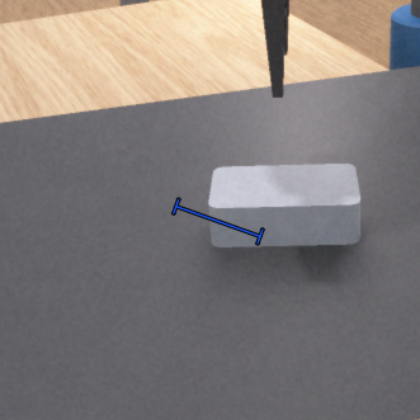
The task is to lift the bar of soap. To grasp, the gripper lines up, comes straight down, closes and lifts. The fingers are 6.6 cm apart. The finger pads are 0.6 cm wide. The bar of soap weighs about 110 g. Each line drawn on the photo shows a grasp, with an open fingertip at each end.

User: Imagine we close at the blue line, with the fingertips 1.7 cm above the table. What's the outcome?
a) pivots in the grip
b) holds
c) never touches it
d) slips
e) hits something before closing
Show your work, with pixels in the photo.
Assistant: Open fingertips: [176, 206] and [260, 236]
Way in: clear.
The fingers overlap it by 0.9 cm from their tips.
They meet a corner or a slope.
That's too steep for friction to hold.
Answer: d
